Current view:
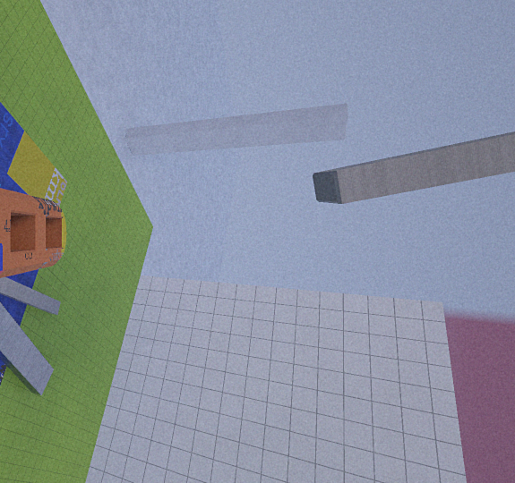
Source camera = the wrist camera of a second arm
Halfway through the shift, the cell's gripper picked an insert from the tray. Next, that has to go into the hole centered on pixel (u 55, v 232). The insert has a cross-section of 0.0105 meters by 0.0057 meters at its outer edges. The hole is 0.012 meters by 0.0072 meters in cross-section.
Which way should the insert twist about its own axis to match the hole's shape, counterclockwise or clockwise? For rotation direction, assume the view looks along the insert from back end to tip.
clockwise
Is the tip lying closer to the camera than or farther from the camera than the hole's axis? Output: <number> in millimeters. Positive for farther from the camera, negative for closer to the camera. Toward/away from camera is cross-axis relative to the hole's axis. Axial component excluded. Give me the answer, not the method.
-7.8
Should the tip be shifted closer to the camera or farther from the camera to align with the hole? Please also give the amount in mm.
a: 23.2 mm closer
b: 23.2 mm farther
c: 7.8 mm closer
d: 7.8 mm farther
d
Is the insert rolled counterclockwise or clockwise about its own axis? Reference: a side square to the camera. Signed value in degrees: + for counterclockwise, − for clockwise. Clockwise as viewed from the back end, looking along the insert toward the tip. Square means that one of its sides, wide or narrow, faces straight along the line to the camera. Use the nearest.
4
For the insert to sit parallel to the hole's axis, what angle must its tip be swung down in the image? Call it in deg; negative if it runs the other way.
-11
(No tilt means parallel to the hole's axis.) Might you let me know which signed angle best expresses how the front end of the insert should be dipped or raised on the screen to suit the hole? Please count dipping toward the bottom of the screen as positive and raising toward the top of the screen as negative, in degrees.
-11°
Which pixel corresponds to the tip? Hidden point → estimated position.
(324, 188)
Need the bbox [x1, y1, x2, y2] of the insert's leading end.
[312, 174, 337, 201]
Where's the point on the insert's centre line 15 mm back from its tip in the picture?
(418, 169)
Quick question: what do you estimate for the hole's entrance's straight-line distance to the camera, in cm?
9.2 cm
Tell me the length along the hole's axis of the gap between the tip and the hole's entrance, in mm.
54.4
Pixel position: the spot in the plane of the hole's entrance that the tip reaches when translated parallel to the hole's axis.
(42, 193)
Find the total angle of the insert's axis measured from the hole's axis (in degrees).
11
